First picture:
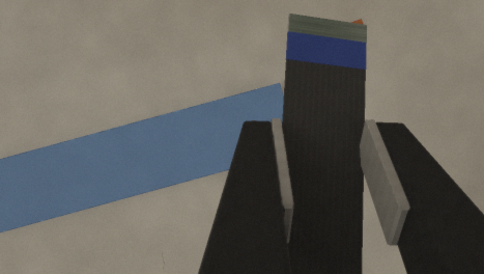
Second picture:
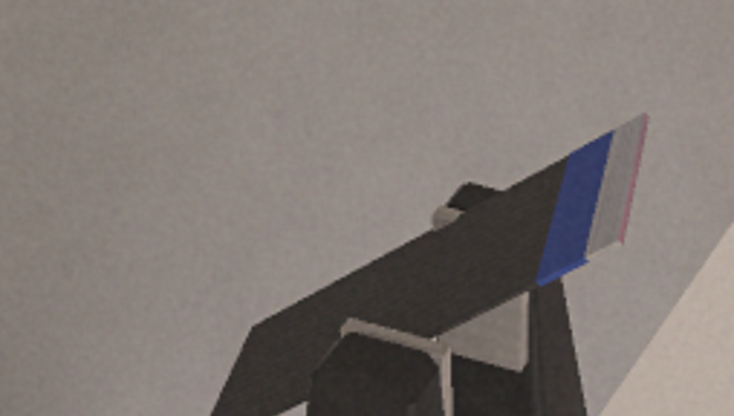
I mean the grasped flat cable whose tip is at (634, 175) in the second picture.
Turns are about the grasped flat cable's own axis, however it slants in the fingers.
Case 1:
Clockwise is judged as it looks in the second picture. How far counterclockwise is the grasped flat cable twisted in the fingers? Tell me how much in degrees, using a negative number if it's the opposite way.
12.3
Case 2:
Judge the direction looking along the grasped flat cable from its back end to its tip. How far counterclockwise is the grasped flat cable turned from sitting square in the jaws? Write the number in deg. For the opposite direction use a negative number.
-12.3
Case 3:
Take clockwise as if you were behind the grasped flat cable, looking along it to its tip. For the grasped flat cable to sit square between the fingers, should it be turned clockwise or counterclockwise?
counterclockwise
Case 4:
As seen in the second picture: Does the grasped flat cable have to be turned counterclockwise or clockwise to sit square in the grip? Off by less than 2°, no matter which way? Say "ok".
clockwise
